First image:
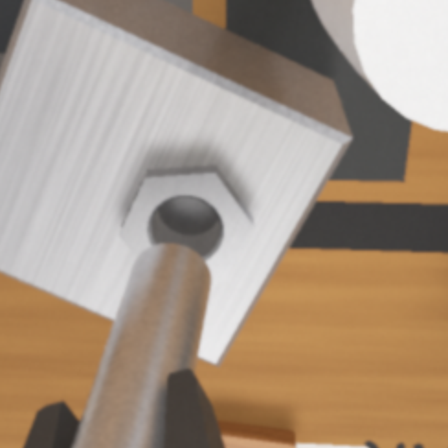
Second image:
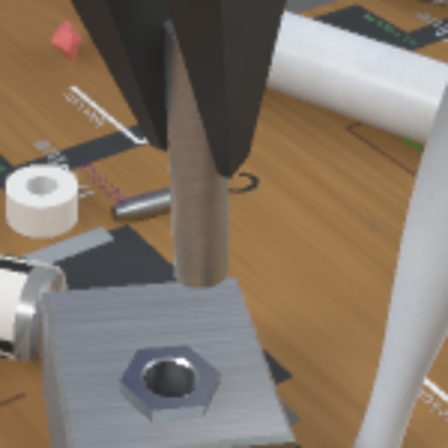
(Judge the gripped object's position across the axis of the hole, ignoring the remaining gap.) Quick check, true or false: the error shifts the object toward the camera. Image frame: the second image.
False

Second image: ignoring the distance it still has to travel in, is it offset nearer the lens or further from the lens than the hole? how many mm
further from the lens, 4.1 mm

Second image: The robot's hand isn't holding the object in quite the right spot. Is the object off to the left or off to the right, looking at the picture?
It's off to the right.

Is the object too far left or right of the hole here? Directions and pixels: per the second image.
right

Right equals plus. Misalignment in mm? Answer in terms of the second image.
4.6 mm

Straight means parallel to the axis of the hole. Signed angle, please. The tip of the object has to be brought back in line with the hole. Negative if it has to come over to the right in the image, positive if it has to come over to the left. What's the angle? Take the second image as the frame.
7°

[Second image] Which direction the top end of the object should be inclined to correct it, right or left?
It should be inclined to the right.

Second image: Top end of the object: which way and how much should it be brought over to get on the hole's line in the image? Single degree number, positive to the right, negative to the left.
7°
